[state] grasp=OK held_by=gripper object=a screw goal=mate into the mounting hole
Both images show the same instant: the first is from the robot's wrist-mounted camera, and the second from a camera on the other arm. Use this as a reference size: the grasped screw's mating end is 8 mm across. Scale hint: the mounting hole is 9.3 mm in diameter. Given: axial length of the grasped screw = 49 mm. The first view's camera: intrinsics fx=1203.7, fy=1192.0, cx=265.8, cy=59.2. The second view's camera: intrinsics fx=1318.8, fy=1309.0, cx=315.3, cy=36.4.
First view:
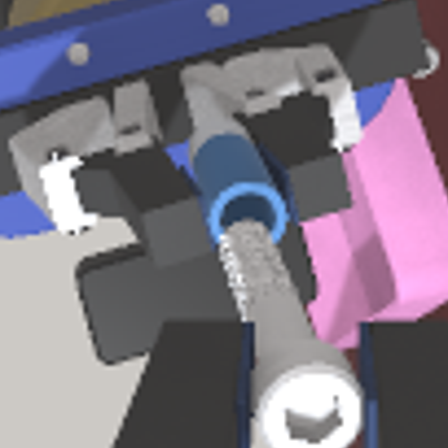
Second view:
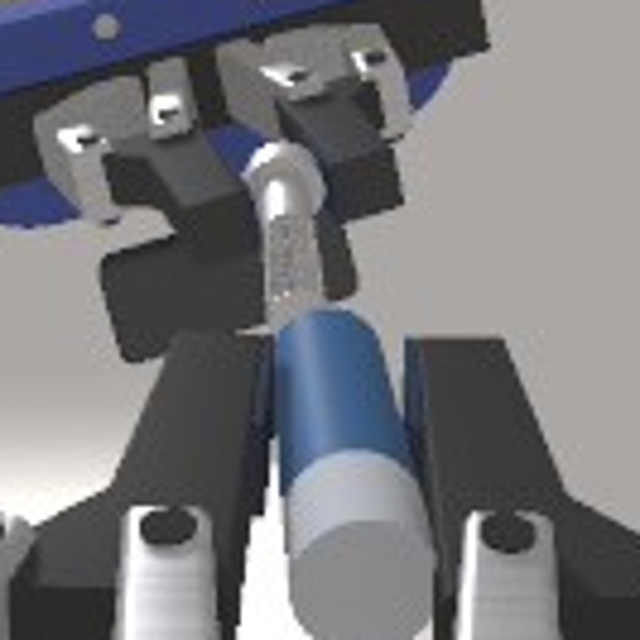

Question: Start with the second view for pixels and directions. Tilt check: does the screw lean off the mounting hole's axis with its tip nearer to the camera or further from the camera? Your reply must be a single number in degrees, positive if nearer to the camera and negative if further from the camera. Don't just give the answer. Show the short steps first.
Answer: Tip at (298, 319)
30 mm back along its center line: (288, 222)
If it were straight, that would be at (286, 232)
The difference has a component of 9.3 px nearer to the camera
At about 6.32 px/mm, that's 9.3 / 6.32 = 1.5 mm
Its back end leans asin(1.5 / 30) = 3° that way, so its tip points further from the camera
So: -3

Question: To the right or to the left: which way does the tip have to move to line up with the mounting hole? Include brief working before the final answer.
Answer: Tip at (298, 319), mounting hole at (326, 360)
Gap along the axis ≈ 17.4 mm
Pushed straight in, it lands at (307, 384)
Its miss has a component of 22.9 px to the left
Scale that way ≈ 8.88 px/mm
Offset = 22.9 / 8.88 = 2.6 mm
So: right

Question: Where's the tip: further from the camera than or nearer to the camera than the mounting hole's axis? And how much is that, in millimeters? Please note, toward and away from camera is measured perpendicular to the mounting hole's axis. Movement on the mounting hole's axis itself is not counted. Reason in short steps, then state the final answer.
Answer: Tip at (298, 319), mounting hole at (326, 360)
Gap along the axis ≈ 17.4 mm
Pushed straight in, it lands at (307, 384)
Its miss has a component of 21.6 px further from the camera
Scale that way ≈ 8.06 px/mm
Offset = 21.6 / 8.06 = 2.7 mm
So: further, 2.7 mm

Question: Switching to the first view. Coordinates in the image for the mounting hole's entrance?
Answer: (248, 219)

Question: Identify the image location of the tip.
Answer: (245, 243)

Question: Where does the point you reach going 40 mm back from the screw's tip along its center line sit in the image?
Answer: (297, 378)

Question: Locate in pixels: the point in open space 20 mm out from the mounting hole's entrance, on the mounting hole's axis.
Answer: (266, 264)

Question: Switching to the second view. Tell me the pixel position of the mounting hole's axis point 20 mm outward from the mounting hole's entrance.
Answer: (313, 288)

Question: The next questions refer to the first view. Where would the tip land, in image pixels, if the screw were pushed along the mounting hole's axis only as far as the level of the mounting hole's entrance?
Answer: (231, 206)

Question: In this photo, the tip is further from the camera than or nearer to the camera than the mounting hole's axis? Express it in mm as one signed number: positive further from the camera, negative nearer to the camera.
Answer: -3.2

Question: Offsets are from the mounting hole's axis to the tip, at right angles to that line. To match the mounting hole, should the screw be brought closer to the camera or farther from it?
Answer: Farther

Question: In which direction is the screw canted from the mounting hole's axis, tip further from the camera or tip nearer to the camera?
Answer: nearer

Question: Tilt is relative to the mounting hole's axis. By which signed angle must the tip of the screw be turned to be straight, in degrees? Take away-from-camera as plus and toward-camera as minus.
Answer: +3°

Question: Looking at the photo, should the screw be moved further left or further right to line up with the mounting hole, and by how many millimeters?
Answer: Further right, 1.8 mm
